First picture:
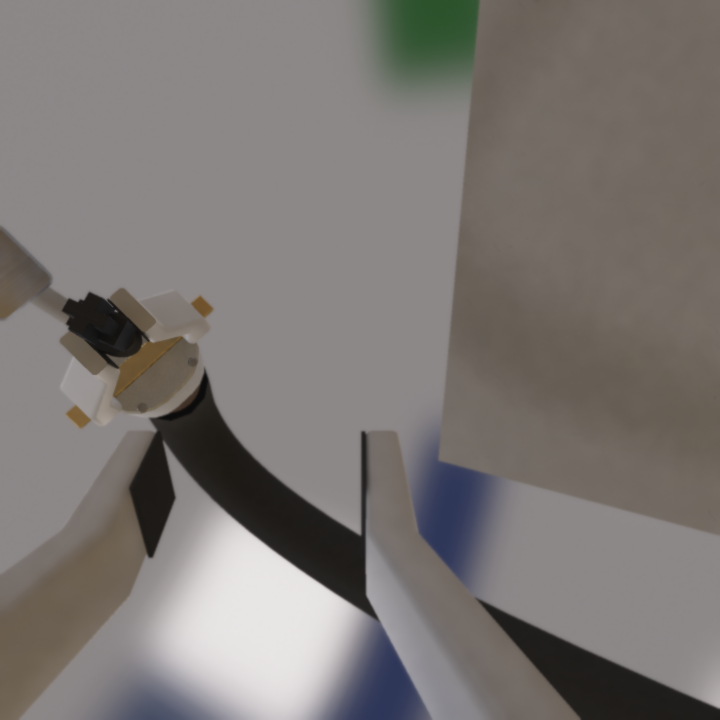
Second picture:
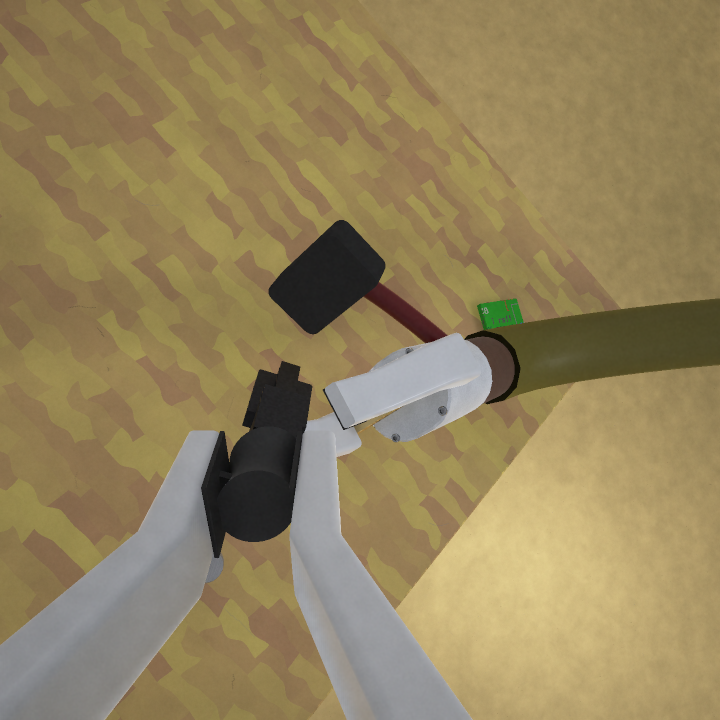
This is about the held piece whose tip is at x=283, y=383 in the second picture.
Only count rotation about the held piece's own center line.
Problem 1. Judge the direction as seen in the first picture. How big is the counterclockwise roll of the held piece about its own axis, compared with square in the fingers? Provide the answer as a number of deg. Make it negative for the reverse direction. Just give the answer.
20
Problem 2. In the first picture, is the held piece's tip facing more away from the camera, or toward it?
toward
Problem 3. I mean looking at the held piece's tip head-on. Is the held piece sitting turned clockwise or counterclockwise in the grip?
counterclockwise
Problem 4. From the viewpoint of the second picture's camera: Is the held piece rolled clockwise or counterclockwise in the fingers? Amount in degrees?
20° clockwise
